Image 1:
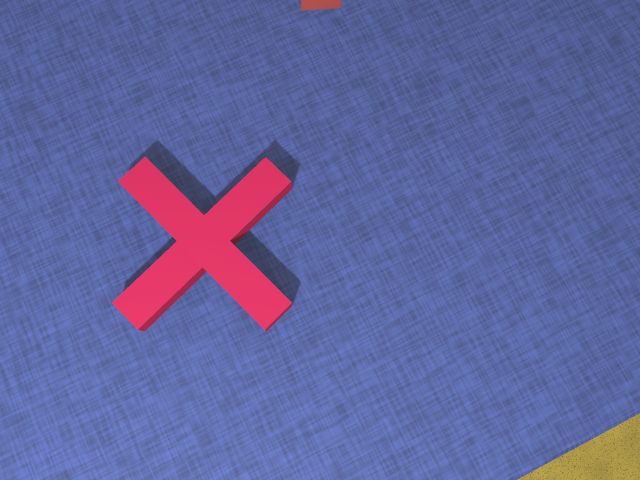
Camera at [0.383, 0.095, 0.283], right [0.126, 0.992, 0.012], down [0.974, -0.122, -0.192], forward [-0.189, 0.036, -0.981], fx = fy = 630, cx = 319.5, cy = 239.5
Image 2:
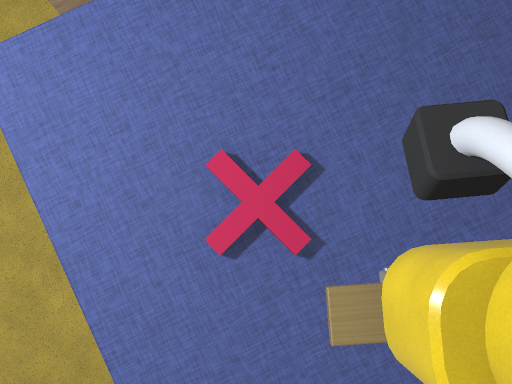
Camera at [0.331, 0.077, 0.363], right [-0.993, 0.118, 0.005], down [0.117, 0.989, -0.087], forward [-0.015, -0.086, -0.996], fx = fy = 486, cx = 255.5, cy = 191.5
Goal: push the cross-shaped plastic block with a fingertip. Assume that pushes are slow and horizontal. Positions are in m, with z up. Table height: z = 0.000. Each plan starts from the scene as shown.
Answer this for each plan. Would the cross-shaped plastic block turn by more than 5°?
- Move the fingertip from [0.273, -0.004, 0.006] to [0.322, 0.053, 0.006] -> No
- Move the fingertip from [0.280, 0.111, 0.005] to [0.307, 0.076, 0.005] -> No
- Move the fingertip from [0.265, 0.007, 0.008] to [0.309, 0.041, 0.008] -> No
